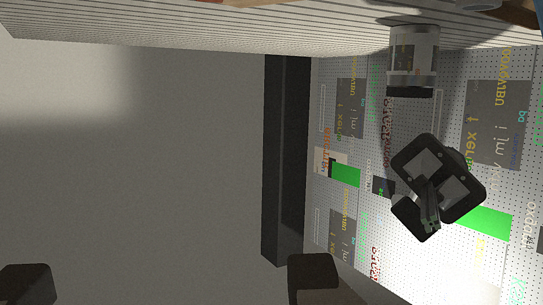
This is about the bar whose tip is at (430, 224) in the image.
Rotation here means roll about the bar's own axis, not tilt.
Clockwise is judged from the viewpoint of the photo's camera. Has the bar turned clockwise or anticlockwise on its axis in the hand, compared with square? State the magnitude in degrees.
clockwise, 19 deg
